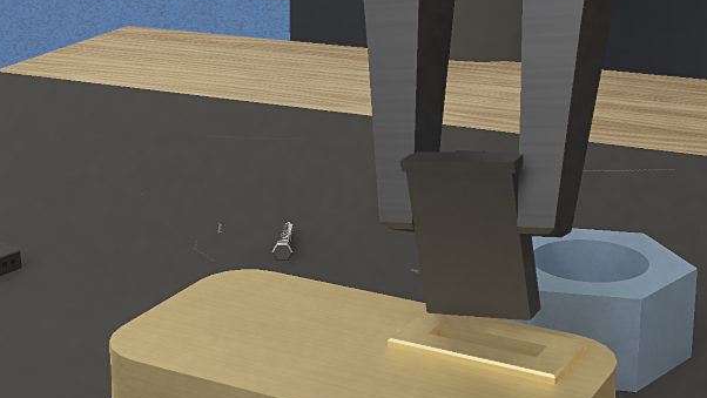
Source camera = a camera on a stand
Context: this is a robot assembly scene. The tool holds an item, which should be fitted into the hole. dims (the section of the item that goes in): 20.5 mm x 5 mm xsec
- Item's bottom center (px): (483, 312)
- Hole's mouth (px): (486, 339)
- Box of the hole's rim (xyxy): [427, 322, 547, 357]
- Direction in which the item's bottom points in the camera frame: [0.15, 0.96, 0.24]
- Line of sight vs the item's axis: 67 degrees
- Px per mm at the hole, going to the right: 5.6
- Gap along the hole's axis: 3.2 mm
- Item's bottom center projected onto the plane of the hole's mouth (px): (482, 328)
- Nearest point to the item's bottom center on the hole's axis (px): (487, 323)

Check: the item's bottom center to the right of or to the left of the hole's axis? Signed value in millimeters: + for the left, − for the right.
0.8

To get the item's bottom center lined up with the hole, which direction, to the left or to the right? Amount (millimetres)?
Right, 0.8 mm

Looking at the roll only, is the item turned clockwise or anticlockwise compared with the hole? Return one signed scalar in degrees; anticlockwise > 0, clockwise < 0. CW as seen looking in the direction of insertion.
-1

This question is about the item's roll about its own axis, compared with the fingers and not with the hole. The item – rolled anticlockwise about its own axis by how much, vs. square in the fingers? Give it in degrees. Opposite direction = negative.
0

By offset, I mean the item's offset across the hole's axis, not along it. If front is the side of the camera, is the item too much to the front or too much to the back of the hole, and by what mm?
Too much to the back, 4.9 mm.

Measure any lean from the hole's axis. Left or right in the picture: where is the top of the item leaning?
Left
